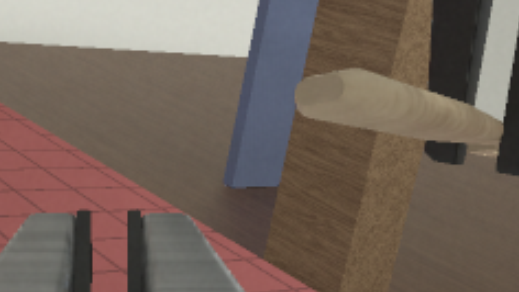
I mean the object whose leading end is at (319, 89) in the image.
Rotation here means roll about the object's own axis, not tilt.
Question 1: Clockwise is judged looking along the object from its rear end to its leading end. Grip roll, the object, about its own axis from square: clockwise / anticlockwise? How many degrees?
Clockwise, 18 degrees
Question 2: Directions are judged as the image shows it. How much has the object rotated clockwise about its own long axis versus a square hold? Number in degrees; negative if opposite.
-18
